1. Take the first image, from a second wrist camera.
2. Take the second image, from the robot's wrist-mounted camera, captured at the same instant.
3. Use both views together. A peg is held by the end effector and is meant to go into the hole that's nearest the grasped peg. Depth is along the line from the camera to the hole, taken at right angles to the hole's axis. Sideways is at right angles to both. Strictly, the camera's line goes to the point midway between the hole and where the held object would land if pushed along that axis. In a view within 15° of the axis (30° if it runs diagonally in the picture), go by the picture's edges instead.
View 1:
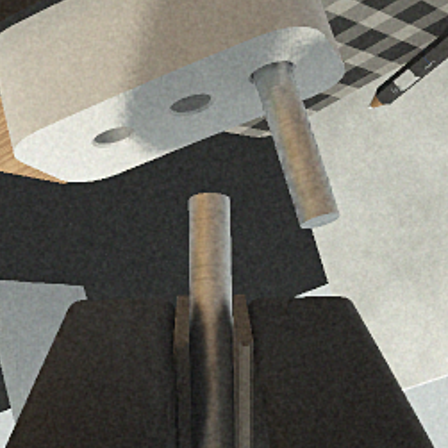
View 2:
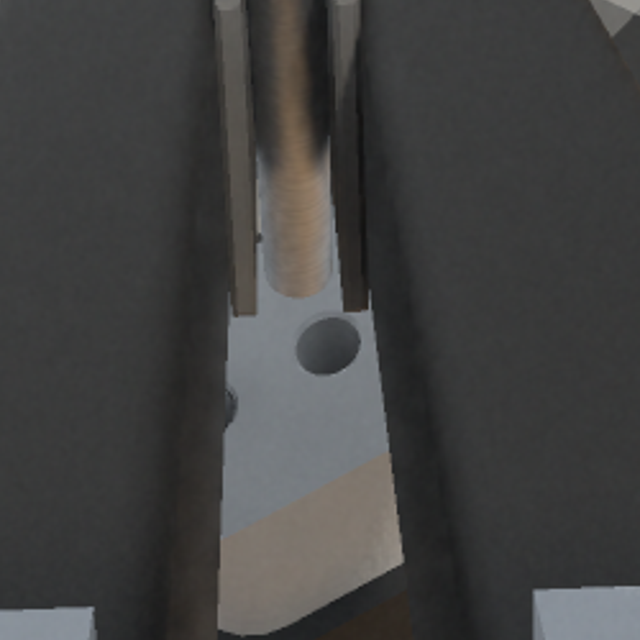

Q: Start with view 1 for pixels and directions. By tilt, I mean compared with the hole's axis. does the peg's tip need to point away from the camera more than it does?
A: no
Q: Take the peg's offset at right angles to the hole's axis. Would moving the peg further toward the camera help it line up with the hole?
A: No
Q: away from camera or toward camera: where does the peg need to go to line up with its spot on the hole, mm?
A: away from camera, 3.0 mm
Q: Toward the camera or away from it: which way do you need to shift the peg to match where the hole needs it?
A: Away
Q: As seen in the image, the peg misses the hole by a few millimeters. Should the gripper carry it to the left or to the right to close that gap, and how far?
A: To the right, 1.2 mm
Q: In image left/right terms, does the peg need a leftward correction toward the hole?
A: No
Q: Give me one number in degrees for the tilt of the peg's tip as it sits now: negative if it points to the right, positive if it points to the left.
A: -14°
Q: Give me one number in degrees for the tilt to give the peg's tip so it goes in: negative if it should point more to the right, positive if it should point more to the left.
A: +14°
